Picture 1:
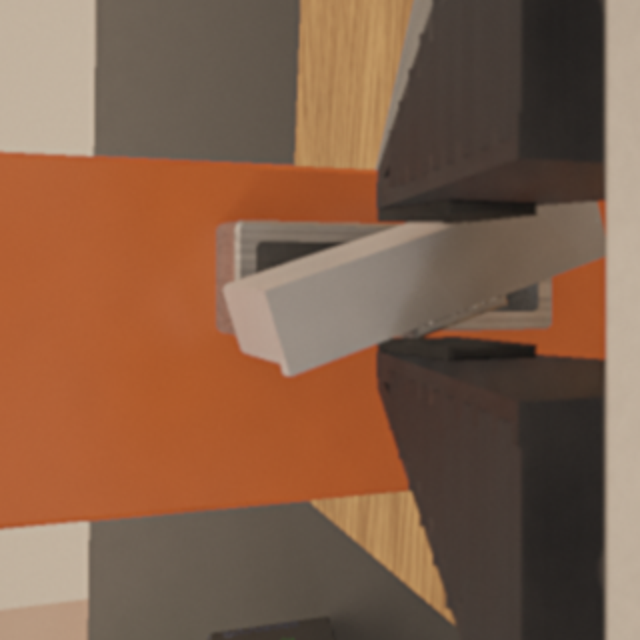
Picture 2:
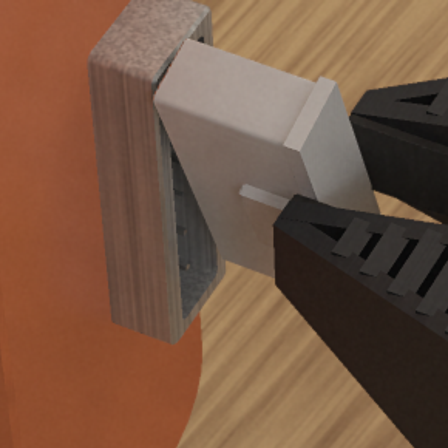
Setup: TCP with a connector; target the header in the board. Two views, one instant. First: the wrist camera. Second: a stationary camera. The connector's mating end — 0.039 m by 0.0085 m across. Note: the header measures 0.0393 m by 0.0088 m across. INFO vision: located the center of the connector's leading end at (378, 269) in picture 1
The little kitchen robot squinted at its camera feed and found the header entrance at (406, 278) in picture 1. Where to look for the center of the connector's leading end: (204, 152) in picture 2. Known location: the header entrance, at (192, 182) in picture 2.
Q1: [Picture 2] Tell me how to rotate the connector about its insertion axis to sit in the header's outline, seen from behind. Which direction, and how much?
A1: Clockwise, 18 degrees
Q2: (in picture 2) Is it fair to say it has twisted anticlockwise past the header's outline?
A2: Yes
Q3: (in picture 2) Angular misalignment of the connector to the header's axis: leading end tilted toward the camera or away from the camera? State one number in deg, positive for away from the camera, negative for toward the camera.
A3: +1
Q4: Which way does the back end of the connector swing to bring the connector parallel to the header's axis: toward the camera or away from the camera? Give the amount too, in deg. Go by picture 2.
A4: away, 1 degree
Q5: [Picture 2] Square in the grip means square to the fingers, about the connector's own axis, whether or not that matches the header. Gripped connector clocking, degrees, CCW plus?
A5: +18°
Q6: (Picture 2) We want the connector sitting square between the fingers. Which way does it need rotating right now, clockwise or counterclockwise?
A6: It needs rotating clockwise, by 18°.
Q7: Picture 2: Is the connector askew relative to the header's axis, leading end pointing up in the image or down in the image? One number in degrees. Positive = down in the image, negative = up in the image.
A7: 0
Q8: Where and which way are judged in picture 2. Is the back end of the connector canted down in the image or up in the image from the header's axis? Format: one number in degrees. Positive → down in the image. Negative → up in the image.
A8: 0
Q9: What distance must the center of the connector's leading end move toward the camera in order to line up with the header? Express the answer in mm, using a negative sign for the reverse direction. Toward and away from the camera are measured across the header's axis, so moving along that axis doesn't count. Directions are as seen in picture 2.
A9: -2.5
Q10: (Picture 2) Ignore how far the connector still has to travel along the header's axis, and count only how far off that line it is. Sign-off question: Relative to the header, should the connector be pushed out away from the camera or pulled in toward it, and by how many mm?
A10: Out away from the camera, 2.5 mm
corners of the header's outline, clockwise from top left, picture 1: (255, 240), (539, 245), (538, 311), (255, 315)
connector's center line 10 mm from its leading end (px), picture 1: (414, 270)
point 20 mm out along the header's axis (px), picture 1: (488, 279)
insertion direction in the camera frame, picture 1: [-0.42, 0.00, 0.91]
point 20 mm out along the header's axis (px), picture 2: (349, 238)
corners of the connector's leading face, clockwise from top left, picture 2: (185, 34), (253, 201), (221, 260), (150, 98)
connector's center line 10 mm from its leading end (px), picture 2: (281, 180)
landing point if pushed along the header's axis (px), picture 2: (196, 149)
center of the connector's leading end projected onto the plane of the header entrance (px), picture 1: (375, 269)
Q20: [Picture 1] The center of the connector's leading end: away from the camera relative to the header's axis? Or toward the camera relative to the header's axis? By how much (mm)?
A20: toward, 4.2 mm
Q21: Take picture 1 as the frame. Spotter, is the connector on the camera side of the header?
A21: Yes
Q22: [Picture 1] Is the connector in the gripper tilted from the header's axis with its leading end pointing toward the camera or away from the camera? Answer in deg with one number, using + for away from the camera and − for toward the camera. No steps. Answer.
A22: +1
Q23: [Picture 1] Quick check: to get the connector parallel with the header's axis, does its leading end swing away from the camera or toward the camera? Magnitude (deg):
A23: toward, 1 degree
